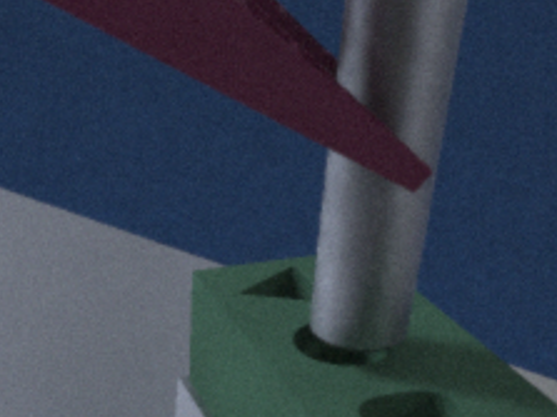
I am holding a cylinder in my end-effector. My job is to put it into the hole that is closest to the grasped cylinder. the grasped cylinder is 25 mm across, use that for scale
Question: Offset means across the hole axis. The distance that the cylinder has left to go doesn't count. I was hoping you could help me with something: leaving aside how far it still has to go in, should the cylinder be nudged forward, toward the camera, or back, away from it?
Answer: back
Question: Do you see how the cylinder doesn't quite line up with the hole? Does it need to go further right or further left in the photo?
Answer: It needs to go further left.
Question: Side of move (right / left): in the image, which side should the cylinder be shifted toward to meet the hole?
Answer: Left
